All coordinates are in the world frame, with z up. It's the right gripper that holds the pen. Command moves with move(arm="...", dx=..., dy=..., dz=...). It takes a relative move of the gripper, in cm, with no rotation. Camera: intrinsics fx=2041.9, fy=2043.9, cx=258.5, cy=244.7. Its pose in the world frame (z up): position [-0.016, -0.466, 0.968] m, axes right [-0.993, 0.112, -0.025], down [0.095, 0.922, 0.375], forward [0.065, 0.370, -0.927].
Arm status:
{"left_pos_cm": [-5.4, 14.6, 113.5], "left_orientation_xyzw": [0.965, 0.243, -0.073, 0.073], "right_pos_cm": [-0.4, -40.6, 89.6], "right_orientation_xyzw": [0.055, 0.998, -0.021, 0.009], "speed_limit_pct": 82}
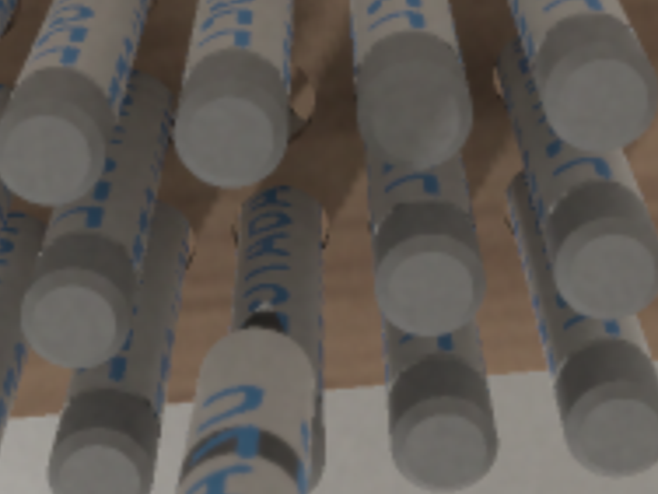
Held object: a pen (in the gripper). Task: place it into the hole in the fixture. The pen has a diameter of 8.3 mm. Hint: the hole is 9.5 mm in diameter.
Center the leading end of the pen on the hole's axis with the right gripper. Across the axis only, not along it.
move(arm="right", dx=0.1, dy=-0.4, dz=0.0)

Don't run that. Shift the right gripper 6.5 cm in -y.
move(arm="right", dx=0.0, dy=-6.5, dz=0.0)

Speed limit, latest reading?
82%
